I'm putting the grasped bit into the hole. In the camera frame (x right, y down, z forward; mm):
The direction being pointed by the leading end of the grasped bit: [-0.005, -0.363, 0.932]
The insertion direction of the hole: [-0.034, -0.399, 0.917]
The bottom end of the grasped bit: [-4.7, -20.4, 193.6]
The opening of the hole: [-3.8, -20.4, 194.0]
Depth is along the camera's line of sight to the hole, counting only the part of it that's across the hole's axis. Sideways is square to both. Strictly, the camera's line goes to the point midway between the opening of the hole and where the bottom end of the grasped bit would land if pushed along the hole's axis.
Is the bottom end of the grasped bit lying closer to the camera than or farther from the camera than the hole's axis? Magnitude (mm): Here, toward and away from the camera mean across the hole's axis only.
0.2 mm closer

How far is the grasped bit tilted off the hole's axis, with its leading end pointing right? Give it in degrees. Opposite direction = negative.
+2

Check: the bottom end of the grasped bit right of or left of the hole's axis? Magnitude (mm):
0.9 mm left

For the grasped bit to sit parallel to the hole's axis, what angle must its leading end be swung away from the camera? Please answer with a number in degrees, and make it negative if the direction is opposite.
-2
